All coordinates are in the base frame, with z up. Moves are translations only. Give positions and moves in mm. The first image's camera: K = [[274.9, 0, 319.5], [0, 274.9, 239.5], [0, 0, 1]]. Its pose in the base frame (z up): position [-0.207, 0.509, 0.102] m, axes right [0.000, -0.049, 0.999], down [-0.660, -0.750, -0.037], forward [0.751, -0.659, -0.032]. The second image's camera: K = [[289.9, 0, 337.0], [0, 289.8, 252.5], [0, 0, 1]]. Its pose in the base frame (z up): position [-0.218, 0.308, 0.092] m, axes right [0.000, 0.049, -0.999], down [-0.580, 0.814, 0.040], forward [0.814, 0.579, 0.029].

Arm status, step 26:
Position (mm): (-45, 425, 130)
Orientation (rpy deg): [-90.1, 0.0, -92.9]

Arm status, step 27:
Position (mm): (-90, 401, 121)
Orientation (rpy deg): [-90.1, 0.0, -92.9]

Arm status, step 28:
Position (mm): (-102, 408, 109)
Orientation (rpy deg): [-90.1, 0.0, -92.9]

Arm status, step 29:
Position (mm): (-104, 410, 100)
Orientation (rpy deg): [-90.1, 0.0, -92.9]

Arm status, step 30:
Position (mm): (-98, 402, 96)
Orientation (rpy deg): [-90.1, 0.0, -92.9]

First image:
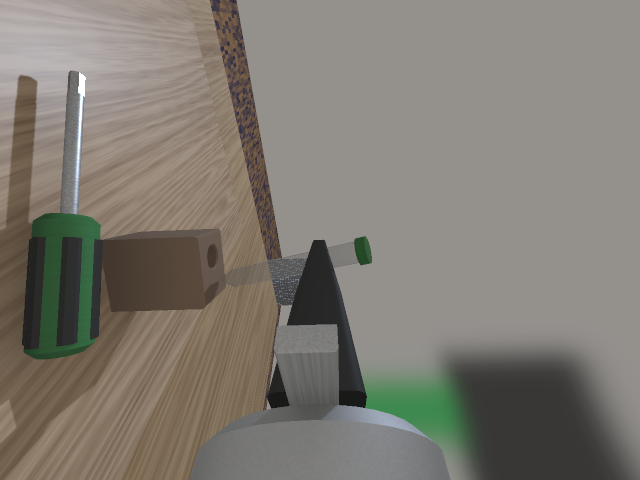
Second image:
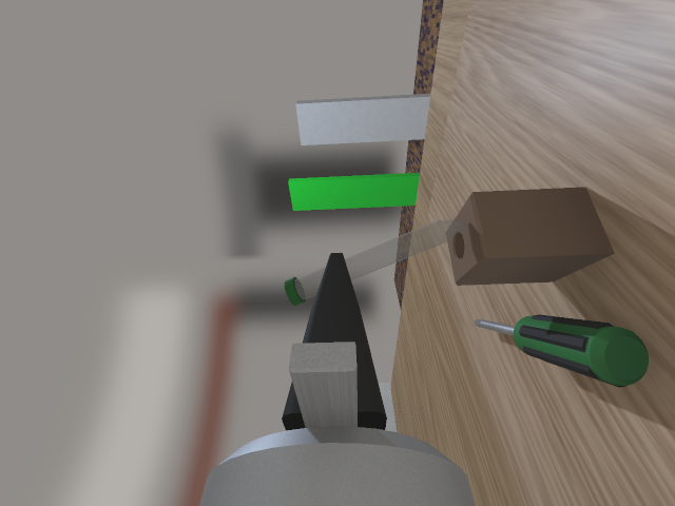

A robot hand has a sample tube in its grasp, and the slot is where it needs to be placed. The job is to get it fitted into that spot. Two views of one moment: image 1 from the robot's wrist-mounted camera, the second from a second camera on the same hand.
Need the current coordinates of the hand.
(-98, 402, 96)
